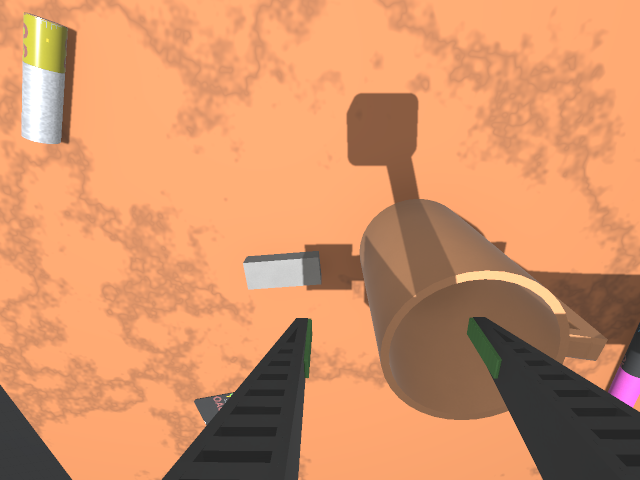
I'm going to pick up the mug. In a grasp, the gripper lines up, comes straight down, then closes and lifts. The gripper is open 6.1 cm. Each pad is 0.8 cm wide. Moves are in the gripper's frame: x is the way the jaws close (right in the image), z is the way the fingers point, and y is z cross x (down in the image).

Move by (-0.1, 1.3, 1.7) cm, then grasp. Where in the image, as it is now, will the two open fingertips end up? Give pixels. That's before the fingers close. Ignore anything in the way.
(312, 327) and (447, 326)

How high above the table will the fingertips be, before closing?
8.6 cm

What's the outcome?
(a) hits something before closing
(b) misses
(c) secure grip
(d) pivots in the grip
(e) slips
c

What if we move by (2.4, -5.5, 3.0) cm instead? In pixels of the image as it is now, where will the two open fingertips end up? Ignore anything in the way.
(368, 171) and (516, 168)

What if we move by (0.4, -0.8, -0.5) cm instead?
(321, 315) and (487, 314)
